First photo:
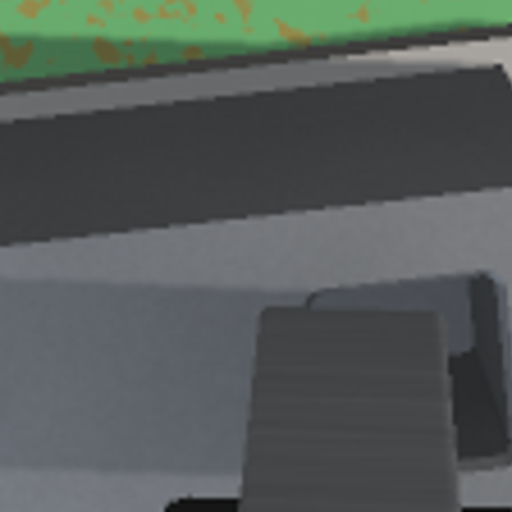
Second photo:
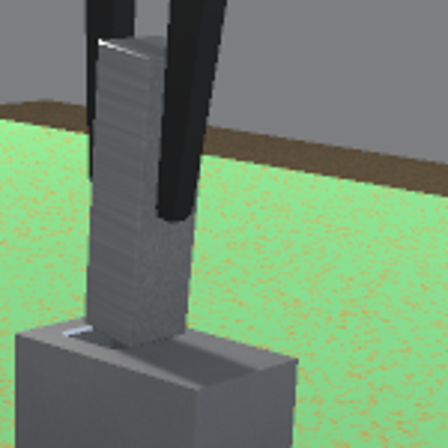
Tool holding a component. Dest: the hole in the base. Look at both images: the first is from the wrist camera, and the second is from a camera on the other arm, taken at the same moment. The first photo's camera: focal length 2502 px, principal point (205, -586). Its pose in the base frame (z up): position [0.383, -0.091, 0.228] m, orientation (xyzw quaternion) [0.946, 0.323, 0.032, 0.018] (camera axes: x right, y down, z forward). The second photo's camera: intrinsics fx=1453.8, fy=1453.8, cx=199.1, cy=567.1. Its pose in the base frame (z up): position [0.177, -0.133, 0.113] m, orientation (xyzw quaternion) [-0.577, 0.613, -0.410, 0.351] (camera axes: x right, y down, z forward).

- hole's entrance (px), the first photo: (412, 379)
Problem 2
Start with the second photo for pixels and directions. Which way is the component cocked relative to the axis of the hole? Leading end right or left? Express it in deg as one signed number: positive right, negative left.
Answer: -2
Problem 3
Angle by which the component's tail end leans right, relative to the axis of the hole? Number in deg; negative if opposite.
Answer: +2
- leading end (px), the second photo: (134, 328)
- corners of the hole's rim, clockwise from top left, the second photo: (62, 333), (115, 320), (169, 335), (116, 349)
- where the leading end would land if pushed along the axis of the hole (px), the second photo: (134, 340)
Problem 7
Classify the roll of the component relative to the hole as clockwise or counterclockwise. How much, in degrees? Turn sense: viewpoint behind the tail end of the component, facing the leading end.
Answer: clockwise, 6 degrees
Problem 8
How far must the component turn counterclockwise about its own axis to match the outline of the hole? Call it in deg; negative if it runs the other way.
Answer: +6
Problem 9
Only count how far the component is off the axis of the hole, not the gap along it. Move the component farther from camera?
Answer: Yes
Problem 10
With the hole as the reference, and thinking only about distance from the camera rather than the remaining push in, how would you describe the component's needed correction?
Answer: Further from the camera
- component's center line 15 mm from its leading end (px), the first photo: (350, 483)
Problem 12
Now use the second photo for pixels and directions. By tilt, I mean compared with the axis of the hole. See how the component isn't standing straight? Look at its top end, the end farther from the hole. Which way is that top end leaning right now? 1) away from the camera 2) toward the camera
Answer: 2
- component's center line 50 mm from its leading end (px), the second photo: (153, 63)
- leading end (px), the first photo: (350, 399)
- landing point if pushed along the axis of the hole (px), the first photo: (347, 385)
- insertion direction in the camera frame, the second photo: [-0.04, 0.91, 0.42]
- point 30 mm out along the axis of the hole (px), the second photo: (118, 180)
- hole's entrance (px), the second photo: (115, 334)
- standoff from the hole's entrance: 2 mm
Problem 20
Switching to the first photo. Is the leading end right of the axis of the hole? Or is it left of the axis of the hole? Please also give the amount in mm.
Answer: left, 5 mm
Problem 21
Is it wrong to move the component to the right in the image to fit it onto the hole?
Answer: No
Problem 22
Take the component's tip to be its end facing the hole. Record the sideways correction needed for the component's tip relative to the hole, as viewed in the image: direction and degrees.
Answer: Left, 6°
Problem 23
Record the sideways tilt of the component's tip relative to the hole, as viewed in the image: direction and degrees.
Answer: Right, 6°
